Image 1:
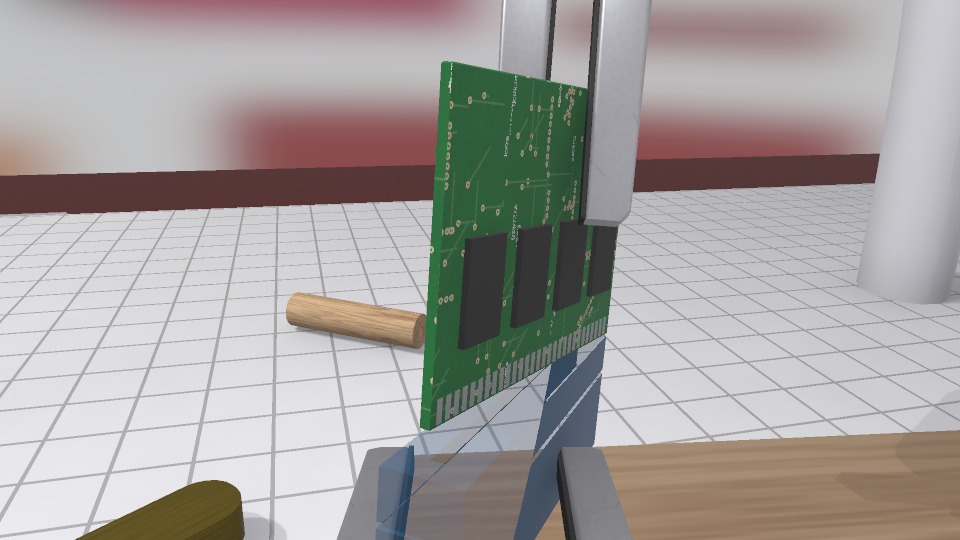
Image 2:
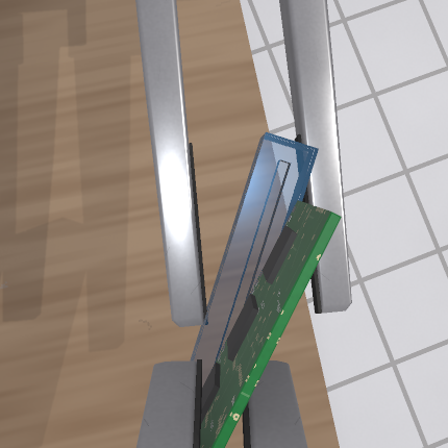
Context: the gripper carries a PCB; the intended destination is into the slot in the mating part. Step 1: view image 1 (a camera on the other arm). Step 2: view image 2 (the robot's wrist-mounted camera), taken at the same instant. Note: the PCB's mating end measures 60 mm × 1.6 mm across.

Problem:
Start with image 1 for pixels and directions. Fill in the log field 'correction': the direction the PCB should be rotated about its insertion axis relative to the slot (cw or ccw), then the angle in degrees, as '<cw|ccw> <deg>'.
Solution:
ccw 9

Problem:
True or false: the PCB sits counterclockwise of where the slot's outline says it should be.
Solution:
False.

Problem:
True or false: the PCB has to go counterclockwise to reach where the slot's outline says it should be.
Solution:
True.

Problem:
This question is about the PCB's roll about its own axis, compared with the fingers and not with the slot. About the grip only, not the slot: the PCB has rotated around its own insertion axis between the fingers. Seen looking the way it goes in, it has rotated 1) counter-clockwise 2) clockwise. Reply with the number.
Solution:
2

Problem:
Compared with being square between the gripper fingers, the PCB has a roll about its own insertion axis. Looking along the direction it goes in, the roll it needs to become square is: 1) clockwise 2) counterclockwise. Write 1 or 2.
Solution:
2

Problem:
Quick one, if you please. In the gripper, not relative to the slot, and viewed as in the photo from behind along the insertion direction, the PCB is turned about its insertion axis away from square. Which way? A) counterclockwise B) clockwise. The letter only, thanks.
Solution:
B

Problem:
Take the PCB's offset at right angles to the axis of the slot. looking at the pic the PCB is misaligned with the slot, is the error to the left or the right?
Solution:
to the right

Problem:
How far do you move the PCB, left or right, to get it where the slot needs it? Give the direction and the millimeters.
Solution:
1.4 mm left

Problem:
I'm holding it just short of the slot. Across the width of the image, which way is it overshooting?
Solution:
To the right.

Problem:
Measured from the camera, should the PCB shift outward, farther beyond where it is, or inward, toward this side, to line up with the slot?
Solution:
Inward
